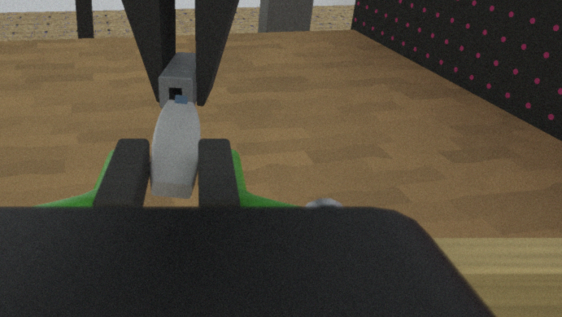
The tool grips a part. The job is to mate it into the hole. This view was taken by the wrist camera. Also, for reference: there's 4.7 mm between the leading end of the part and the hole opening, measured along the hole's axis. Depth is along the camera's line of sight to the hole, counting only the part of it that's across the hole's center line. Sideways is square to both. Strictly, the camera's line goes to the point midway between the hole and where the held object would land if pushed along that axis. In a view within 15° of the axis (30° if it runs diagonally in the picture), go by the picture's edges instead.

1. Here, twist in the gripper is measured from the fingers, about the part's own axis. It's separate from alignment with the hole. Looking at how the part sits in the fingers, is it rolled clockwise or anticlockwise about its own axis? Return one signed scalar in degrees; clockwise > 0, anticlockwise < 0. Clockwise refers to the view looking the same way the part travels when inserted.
7
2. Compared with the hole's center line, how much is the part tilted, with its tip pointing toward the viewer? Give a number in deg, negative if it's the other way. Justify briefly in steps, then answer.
Tip at (181, 101)
50 mm back along its center line: (172, 178)
If it were straight, that would be at (126, 201)
The difference has a component of 39.1 px toward the viewer
At about 4.09 px/mm, that's 39.1 / 4.09 = 9.6 mm
Its back end leans asin(9.6 / 50) = 11° that way, so its tip points away from the viewer
So: -11
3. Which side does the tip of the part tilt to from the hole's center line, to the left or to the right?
Left
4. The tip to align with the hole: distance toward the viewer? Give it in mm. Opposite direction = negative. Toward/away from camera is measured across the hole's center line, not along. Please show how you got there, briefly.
Tip at (181, 101), hole at (175, 94)
Gap along the axis ≈ 4.7 mm
Pushed straight in, it lands at (184, 94)
Its miss has a component of 3.9 px toward the viewer
Scale that way ≈ 2.99 px/mm
Offset = 3.9 / 2.99 = 1.3 mm
So: -1.3
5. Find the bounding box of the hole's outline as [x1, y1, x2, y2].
[168, 87, 182, 100]
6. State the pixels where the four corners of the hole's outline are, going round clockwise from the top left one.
(168, 87), (181, 88), (182, 100), (169, 99)
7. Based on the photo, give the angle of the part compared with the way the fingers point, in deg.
0°
